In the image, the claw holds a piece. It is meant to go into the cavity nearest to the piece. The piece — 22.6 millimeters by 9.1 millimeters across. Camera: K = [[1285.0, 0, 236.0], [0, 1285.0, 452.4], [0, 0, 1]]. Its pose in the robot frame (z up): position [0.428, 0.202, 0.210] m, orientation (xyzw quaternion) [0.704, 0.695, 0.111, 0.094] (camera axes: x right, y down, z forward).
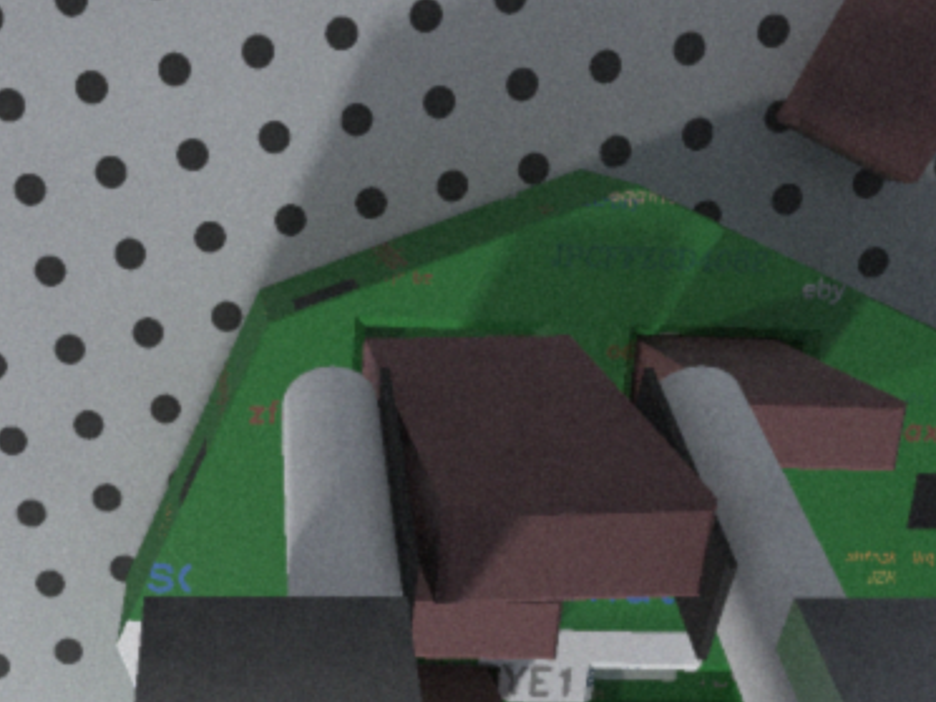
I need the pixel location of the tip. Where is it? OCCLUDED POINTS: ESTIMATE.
(462, 373)
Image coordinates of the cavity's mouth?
(449, 370)
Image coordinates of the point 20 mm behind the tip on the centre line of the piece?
(510, 449)
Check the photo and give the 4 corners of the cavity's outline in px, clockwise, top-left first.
(366, 328), (538, 333), (530, 412), (361, 407)
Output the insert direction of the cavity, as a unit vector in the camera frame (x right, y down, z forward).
[-0.03, -0.29, 0.96]
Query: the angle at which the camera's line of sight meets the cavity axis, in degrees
17
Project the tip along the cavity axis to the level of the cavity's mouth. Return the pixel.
(397, 297)
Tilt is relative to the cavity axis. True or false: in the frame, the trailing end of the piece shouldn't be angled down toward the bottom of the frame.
True
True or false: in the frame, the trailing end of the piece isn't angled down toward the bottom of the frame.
False
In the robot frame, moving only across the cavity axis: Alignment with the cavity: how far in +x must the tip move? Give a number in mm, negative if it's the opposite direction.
11.1
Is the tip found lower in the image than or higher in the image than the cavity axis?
Higher
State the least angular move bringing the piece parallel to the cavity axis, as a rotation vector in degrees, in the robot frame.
[2, -8, 0]
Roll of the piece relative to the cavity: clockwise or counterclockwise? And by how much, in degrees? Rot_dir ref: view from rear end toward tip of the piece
2 deg counterclockwise
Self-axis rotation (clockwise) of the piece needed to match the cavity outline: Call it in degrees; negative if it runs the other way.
2
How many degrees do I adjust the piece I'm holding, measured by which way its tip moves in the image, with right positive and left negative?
2°
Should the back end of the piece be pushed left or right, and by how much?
Left, 2°
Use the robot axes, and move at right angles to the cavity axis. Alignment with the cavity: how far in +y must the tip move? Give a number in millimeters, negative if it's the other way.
8.1
